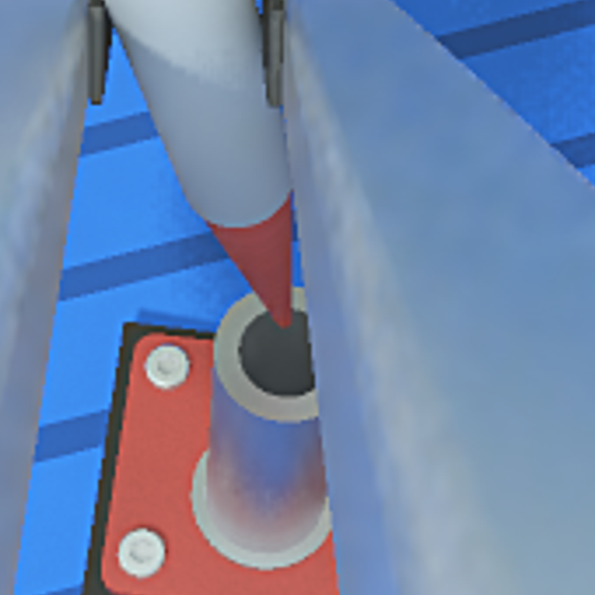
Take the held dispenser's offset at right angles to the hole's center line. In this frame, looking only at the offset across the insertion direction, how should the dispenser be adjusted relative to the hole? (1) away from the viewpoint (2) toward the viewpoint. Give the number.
2

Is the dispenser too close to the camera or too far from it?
Too far

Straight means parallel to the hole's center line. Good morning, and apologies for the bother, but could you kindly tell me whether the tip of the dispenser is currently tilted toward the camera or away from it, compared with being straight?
Away

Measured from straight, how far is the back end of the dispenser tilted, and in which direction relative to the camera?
10°, toward the camera

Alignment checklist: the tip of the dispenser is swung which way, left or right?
right

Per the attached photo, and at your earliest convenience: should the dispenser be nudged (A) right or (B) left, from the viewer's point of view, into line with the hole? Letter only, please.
A
